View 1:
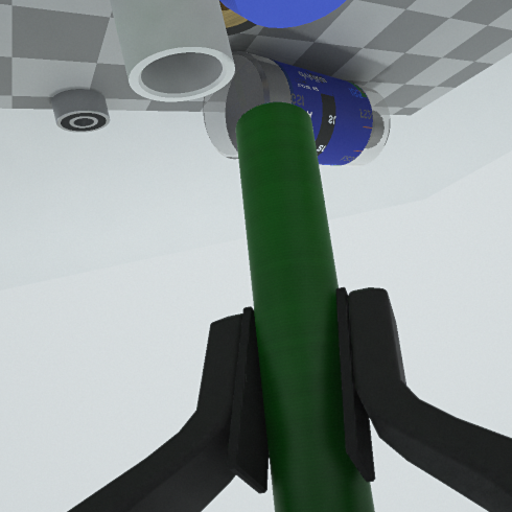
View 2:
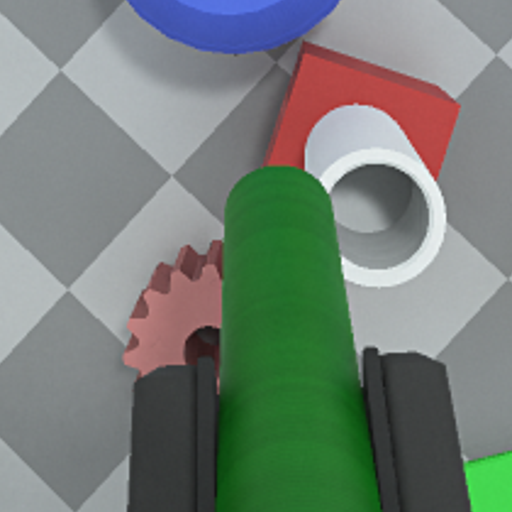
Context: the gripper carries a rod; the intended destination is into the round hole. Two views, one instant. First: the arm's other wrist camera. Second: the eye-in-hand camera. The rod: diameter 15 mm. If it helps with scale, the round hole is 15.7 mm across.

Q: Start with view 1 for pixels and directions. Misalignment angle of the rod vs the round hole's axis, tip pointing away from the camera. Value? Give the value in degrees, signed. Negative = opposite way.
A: 16
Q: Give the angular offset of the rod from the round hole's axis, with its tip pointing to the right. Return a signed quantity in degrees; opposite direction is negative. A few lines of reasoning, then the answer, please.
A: Tip at (273, 125)
50 mm back along its center line: (307, 382)
If it were straight, that would be at (333, 373)
The difference has a component of 31.2 px to the left
At about 5.57 px/mm, that's 31.2 / 5.57 = 5.6 mm
Its rear end leans asin(5.6 / 50) = 6° that way, so its tip points to the right
Answer: 6
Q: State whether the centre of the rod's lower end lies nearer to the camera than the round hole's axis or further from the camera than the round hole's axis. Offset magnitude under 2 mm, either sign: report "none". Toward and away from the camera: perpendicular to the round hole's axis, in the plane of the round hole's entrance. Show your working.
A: View 1: tip at (273, 125), round hole at (183, 77)
View 2: tip at (278, 211), round hole at (376, 217)
Let g be the gap along the axis, d the offset away from view 1's camera, and s the offset to the right in view 1
s ≈ 15.0 mm
In view 1 it looks 11.0 mm out along the axis: 0.89 g + 0.45 d - 0.04 s = 11.0
In view 2 it looks -4.7 mm out along the axis: 0.24 g - 0.83 d - 0.51 s = -4.7
Solving: g = 12.9 mm, d = 0.2 mm
Answer: none
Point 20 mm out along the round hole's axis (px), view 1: (206, 176)
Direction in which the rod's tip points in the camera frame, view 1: [-0.13, -0.94, 0.30]
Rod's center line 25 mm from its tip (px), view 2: (285, 323)
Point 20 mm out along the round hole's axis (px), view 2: (388, 253)
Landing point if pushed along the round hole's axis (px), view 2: (279, 191)
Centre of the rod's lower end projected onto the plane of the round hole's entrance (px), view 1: (258, 62)
